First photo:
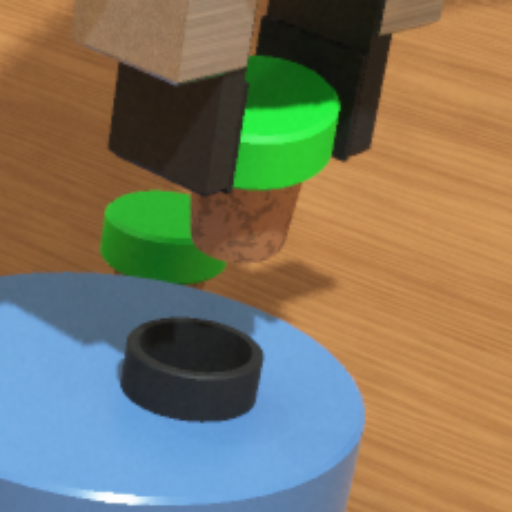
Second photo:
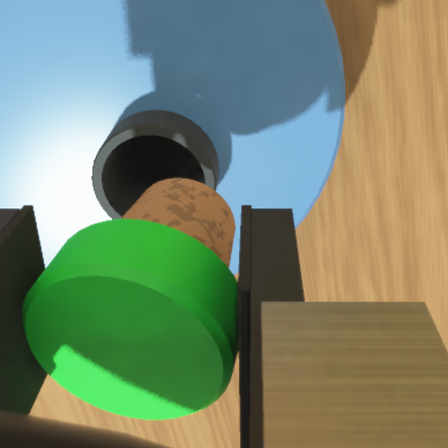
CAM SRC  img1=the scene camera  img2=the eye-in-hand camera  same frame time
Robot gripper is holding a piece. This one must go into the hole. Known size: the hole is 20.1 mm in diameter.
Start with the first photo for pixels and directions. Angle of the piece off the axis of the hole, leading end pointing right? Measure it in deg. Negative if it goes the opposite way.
1

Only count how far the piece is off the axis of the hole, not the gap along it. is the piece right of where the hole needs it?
yes

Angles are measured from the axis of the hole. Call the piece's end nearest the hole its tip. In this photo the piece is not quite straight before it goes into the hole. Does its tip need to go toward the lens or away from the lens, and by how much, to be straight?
Toward the lens, 12°

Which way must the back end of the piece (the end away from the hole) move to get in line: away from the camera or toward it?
Away from the camera

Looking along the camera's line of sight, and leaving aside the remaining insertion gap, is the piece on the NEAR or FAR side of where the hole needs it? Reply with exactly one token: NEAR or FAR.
FAR

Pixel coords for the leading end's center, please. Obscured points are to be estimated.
(237, 236)

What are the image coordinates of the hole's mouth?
(195, 346)

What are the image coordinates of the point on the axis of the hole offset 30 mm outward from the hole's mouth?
(221, 188)

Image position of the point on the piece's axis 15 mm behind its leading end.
(248, 163)

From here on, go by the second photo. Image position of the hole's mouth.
(153, 184)

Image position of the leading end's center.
(186, 221)

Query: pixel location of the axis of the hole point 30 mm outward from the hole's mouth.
(121, 269)

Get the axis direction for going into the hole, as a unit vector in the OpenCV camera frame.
[0.00, -0.46, 0.89]

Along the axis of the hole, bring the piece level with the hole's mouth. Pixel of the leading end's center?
(196, 175)

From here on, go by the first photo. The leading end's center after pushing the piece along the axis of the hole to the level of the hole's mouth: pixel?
(221, 331)

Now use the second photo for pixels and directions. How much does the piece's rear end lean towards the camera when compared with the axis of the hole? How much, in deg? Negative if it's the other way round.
-10
